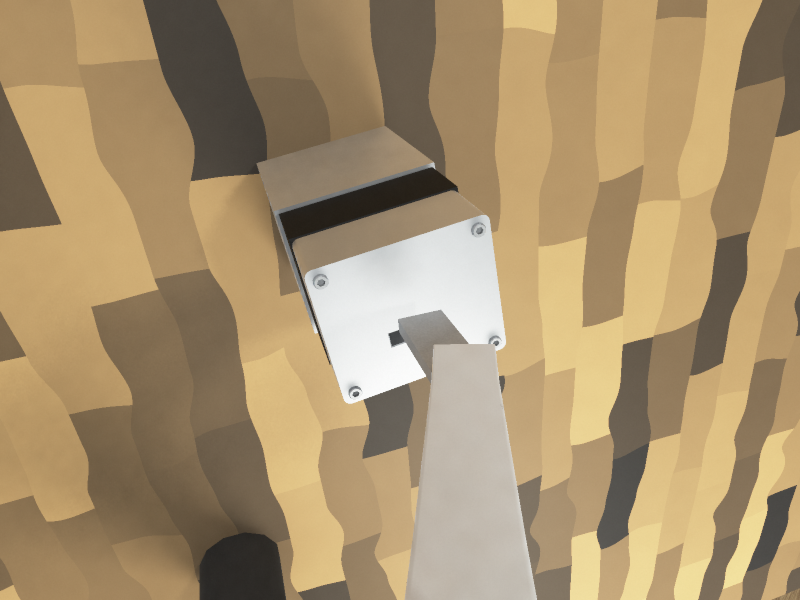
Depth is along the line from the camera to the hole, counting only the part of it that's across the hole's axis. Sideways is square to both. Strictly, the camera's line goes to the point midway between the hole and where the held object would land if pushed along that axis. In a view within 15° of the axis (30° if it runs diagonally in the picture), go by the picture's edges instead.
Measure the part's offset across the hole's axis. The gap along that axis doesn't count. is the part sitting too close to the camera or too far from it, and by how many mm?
too close to the camera, 16.0 mm

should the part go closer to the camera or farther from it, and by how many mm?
farther from the camera, 16.0 mm

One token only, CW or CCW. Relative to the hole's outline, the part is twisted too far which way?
CW

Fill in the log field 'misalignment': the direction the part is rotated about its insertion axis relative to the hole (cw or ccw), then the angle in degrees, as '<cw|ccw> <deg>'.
cw 7.0

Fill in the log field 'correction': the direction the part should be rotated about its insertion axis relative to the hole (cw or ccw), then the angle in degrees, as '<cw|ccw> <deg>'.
ccw 7.0

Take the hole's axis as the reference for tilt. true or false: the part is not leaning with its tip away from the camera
false

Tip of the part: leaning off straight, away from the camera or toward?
Away
